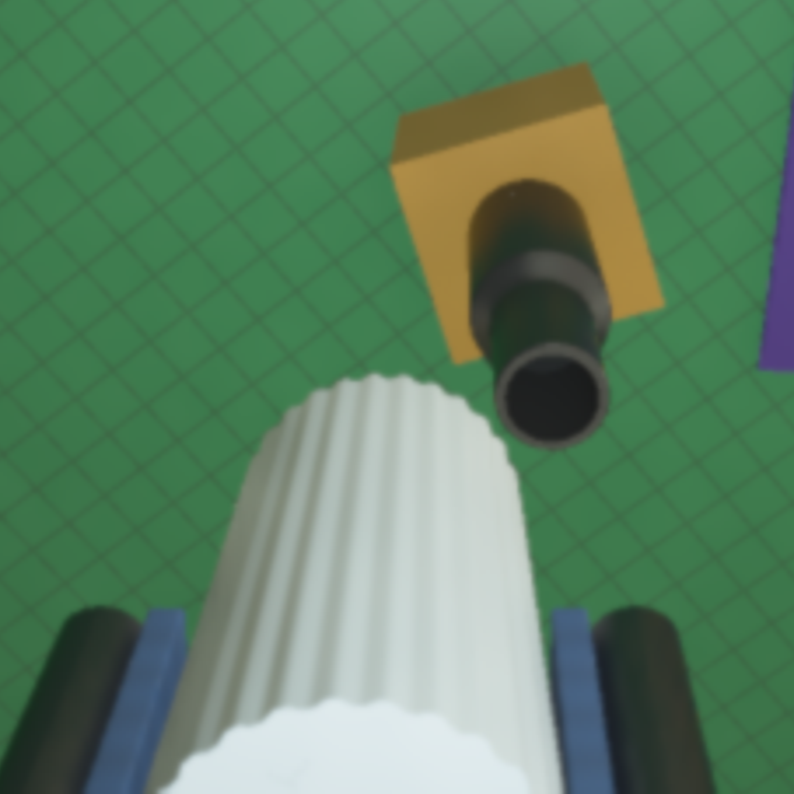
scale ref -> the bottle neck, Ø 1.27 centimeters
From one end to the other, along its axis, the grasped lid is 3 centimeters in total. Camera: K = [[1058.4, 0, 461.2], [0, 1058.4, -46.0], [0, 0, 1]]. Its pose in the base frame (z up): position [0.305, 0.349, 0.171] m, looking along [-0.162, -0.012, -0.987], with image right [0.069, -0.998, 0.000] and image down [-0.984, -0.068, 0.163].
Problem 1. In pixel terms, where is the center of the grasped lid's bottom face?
(381, 511)
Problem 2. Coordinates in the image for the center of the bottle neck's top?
(552, 398)
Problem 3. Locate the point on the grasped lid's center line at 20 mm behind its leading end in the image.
(362, 735)
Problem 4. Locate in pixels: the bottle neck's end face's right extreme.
(610, 396)
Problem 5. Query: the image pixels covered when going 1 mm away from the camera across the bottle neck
8.4
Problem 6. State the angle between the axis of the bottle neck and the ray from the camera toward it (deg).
32 degrees
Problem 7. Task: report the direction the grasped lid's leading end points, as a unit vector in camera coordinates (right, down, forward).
[-0.03, -0.05, 1.00]
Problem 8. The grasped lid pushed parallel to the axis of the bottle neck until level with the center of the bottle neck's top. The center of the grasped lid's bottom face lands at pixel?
(408, 261)
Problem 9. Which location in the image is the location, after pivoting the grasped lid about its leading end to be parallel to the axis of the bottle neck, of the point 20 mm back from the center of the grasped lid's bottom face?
(351, 776)
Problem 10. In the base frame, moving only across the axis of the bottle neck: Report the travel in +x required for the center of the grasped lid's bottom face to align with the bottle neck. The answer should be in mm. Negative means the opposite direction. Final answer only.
-14.8
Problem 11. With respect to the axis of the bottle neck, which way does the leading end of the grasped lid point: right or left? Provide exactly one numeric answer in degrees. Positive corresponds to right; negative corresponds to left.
-2
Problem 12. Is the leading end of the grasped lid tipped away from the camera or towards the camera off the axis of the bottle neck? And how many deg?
away, 7 degrees
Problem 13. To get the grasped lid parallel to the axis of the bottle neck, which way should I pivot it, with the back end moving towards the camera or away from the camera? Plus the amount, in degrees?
away, 7 degrees
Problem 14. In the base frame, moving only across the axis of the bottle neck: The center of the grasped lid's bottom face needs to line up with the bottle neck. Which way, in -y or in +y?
-y
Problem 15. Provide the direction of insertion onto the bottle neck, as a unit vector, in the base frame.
[0.00, 0.00, -1.00]
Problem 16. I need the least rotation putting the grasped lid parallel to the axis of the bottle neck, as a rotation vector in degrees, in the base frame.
[-1, -7, 0]
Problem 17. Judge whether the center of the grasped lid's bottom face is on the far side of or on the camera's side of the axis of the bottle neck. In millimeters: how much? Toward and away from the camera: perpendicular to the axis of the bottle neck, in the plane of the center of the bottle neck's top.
camera's side, 16.5 mm
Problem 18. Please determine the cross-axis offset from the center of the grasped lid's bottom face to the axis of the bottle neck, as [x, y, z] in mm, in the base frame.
[-14.8, -16.6, 0.0]
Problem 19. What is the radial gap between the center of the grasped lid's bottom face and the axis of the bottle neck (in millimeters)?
22.2 mm
